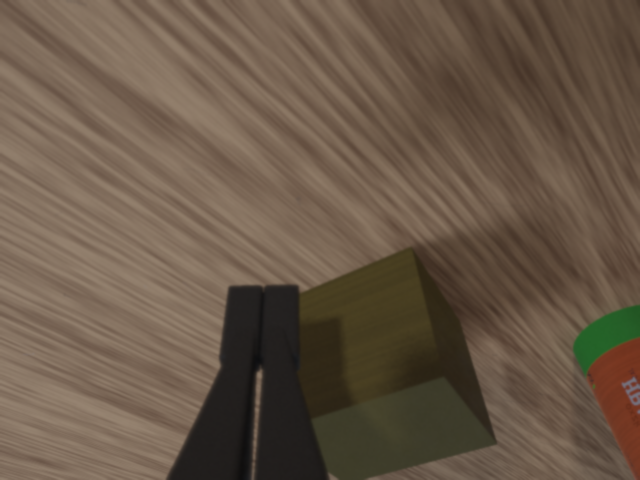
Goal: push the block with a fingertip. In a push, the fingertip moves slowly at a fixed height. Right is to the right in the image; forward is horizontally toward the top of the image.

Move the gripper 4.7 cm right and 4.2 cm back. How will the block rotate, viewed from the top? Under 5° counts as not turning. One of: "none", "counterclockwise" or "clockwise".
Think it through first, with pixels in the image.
The push goes from (264, 292) to (417, 373).
In the image, it goes mostly right.
The center of mass is at (377, 369). Projected to the push's height, it's at (382, 407).
The push's line passes above the center of mass.
Pushing right, above the center of mass, turns it clockwise.
Answer: clockwise

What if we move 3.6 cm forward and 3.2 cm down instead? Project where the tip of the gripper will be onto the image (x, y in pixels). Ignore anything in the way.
(259, 110)

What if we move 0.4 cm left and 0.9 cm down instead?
(251, 269)

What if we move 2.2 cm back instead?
(270, 342)

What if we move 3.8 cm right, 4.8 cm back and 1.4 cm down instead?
(384, 348)

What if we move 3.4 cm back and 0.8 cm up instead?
(271, 386)

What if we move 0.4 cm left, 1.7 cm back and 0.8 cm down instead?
(256, 311)
